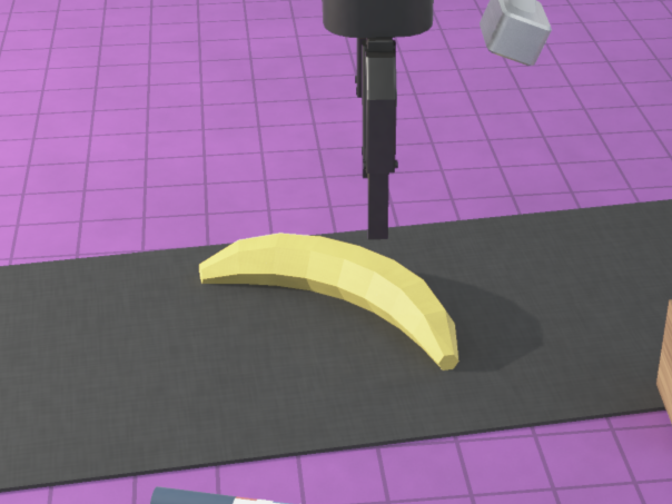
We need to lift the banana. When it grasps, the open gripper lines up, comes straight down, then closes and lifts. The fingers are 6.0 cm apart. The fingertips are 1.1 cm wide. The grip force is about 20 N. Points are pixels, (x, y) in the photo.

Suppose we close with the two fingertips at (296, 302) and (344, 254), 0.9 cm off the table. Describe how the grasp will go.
It's held firmly, and lifts cleanly.
